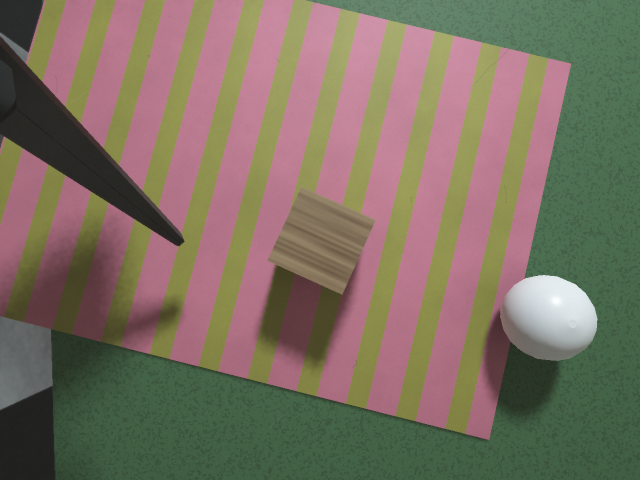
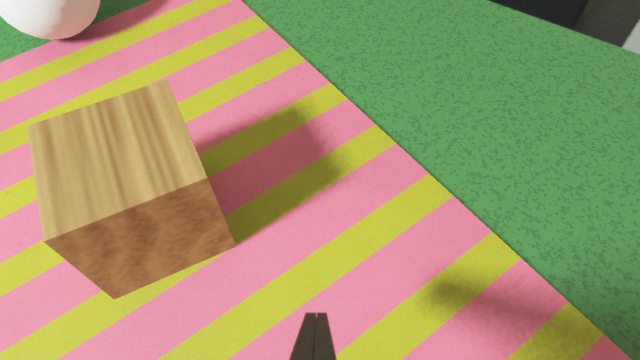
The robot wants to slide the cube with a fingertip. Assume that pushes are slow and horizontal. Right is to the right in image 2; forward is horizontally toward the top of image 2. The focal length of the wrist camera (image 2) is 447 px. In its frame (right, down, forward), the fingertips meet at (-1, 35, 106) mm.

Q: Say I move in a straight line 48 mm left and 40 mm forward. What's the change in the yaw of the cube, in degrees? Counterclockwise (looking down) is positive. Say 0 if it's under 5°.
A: 0

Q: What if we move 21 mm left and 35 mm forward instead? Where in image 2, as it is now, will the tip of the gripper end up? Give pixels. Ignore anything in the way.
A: (241, 199)

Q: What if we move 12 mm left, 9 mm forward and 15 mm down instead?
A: (276, 307)

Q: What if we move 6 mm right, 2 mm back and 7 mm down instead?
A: (340, 343)
